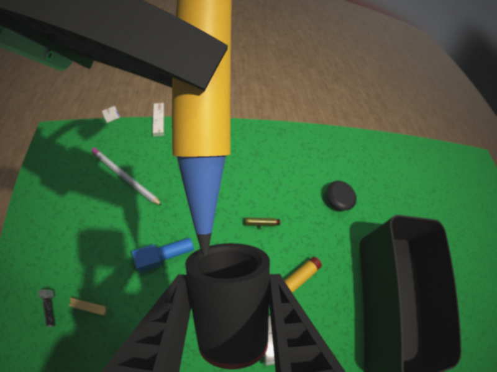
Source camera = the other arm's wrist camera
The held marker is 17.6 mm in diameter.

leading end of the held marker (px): (205, 254)
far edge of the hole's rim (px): (225, 247)
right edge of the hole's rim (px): (257, 258)
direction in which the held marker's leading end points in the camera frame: [0.00, 0.99, 0.17]
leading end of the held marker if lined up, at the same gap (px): (226, 249)
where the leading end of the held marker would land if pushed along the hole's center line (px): (206, 266)
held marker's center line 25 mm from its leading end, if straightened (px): (199, 180)

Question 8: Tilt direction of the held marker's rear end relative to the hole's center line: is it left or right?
right

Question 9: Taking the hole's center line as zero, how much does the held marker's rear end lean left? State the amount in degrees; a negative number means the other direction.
-1.6

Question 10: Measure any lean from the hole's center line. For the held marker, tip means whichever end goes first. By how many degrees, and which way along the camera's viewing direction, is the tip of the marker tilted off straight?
2.4° toward the camera

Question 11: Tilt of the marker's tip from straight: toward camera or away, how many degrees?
Toward, 2.4°

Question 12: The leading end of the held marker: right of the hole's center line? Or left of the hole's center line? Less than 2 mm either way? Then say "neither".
left

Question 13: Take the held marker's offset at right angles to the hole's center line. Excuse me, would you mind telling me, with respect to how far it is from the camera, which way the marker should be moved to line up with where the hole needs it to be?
Farther from the camera

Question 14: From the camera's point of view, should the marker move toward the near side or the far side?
Toward the far side.
